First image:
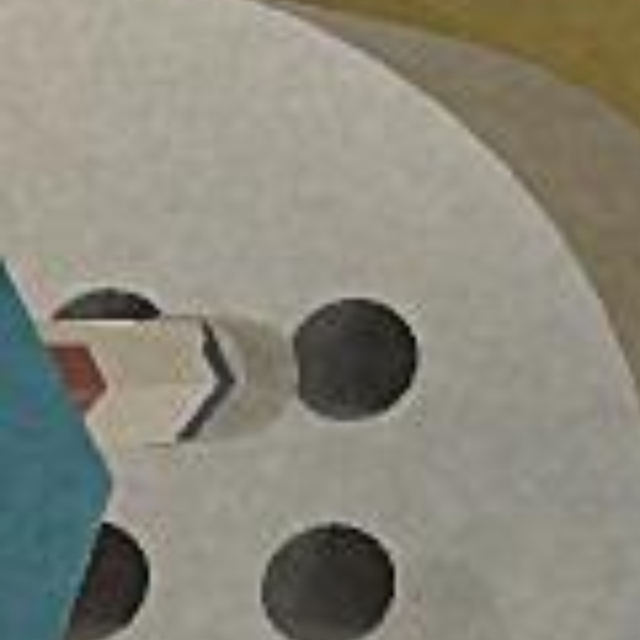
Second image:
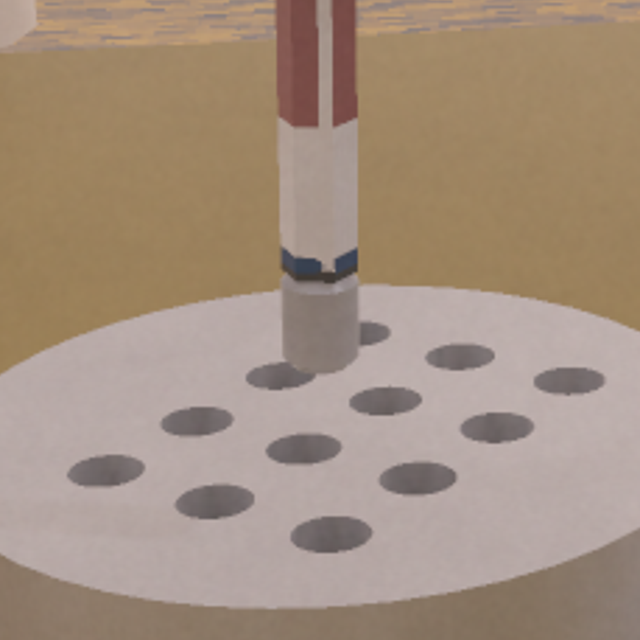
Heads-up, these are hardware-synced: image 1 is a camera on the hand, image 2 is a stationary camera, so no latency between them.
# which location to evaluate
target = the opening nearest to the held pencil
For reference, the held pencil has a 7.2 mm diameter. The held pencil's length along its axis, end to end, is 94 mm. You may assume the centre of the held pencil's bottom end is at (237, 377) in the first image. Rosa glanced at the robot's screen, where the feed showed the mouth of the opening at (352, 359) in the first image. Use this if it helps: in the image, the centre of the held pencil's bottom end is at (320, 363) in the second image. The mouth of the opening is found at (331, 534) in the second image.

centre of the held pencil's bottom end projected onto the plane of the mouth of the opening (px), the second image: (331, 534)
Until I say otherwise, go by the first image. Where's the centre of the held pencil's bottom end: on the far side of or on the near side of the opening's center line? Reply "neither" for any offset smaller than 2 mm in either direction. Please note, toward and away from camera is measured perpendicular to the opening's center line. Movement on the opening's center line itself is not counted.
neither
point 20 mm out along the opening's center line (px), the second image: (319, 341)
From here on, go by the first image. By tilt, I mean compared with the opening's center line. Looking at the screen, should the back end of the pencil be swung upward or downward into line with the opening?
downward
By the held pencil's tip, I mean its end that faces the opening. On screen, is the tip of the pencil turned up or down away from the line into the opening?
down
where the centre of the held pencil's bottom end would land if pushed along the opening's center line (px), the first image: (351, 359)
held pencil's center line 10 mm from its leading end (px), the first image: (159, 380)
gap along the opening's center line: 17.8 mm
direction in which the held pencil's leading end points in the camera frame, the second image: [0.00, 0.92, 0.39]
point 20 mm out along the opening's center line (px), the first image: (221, 380)
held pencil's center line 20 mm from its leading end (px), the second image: (318, 161)
